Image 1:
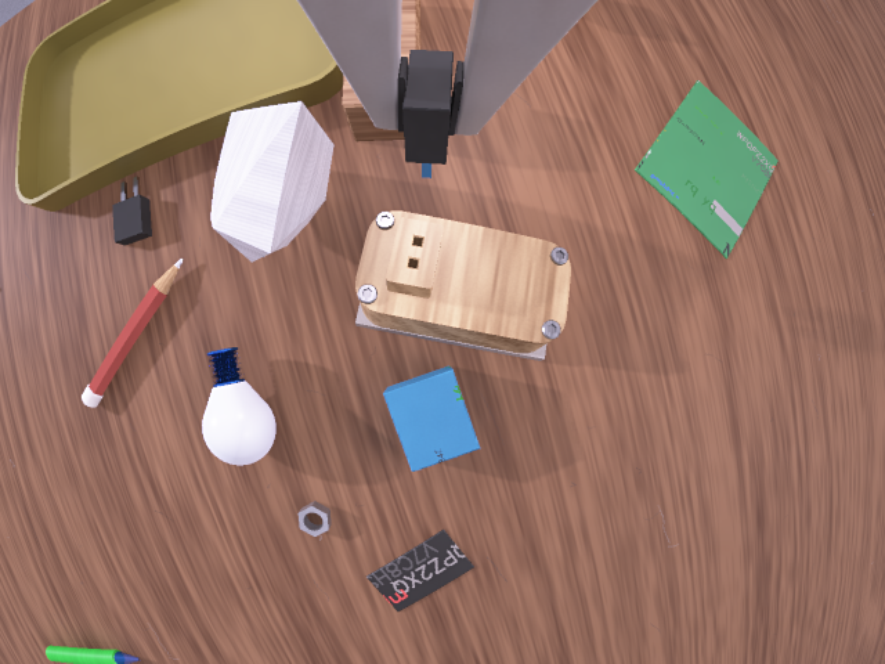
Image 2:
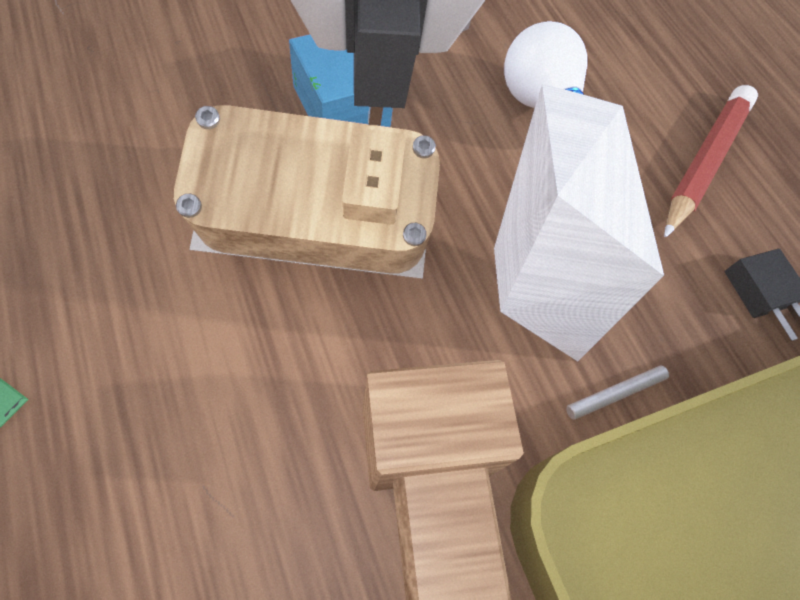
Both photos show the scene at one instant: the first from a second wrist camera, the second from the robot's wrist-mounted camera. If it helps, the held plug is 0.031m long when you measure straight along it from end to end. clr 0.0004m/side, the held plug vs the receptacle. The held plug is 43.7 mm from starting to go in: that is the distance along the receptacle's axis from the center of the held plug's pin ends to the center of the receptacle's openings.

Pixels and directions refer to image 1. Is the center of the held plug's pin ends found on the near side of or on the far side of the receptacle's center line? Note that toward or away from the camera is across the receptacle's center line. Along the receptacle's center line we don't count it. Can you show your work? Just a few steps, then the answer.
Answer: Image 1: tip at (427, 160), receptacle at (415, 251)
Image 2: tip at (374, 102), receptacle at (374, 167)
Let g be the gap along the axis, d the offset away from image 1's camera, and s the offset to the right in image 1
s ≈ 1.5 mm
In image 1 it looks 23.4 mm out along the axis: 0.37 g + 0.93 d - 0.01 s = 23.4
In image 2 it looks 12.7 mm out along the axis: 0.45 g - 0.89 d - 0.06 s = 12.7
Solving: g = 43.8 mm, d = 7.8 mm
Final answer: far side
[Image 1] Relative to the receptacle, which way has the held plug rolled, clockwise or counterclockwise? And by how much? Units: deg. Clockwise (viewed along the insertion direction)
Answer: 7 degrees counterclockwise
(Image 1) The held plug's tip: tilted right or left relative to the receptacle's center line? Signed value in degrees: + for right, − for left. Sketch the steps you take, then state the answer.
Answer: Tip at (427, 160)
30 mm back along its center line: (429, 80)
If it were straight, that would be at (435, 81)
The difference has a component of 5.8 px left
At about 5.08 px/mm, that's 5.8 / 5.08 = 1.1 mm
Its rear end leans asin(1.1 / 30) = 2° that way, so its tip points right
Final answer: 2
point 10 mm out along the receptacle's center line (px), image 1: (416, 240)
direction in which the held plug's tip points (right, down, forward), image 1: [-0.04, 0.22, 0.97]
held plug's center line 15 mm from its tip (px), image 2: (380, 52)
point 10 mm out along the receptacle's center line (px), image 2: (375, 150)
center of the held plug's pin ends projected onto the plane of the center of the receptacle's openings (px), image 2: (369, 193)
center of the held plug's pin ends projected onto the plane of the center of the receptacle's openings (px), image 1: (421, 230)
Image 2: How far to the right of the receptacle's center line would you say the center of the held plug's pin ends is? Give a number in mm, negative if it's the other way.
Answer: -1.0
